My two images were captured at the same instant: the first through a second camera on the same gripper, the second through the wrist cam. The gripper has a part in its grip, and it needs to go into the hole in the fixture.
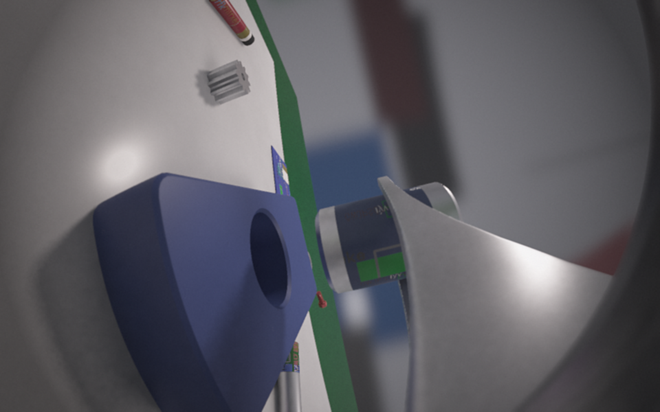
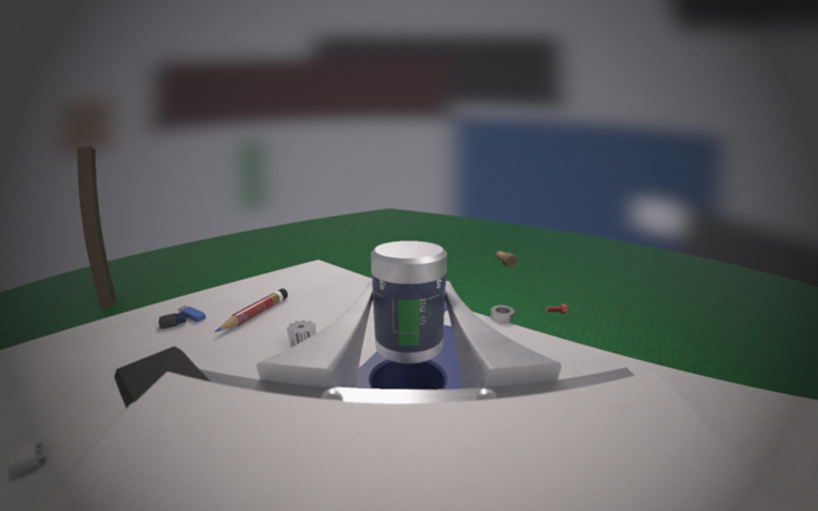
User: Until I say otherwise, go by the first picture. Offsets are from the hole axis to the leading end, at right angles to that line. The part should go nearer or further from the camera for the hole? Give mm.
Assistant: Further, 2 mm.
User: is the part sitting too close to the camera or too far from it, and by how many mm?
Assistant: too close to the camera, 2 mm
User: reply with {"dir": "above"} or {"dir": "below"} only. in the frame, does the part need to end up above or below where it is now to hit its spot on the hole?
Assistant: {"dir": "above"}
